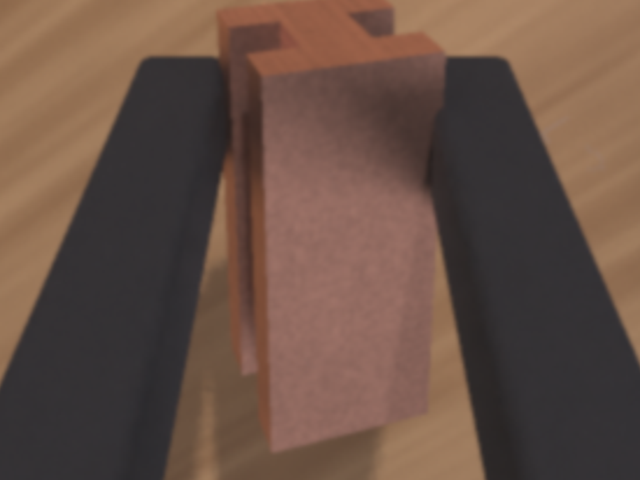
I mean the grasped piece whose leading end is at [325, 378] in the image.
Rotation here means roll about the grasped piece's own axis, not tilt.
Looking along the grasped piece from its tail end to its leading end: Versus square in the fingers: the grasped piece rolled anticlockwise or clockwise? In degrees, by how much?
19° anticlockwise
